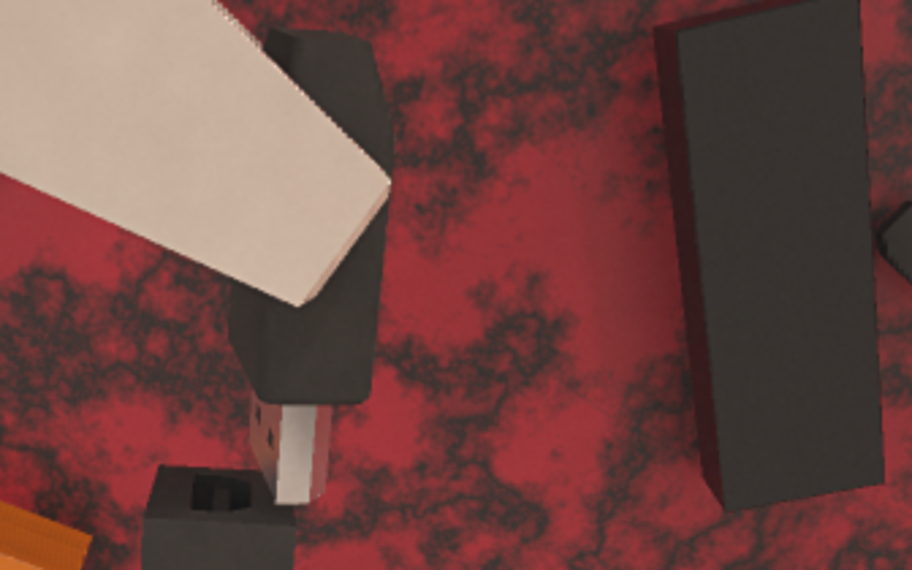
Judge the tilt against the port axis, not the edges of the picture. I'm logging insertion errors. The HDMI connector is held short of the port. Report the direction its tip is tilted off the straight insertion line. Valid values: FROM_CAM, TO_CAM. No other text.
FROM_CAM
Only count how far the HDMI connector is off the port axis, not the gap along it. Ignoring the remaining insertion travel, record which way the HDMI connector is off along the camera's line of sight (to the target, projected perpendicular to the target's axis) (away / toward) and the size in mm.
Toward, 2 mm
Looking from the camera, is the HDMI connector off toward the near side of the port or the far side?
Near side
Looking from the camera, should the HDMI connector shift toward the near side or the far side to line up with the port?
Far side
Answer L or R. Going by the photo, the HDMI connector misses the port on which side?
R
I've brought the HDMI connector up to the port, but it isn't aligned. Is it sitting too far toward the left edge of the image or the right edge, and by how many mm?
The right edge, 6 mm
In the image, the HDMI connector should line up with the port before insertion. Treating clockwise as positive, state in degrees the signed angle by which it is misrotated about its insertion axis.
-9.1°
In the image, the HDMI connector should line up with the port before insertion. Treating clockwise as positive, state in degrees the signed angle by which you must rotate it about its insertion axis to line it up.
+9.1°
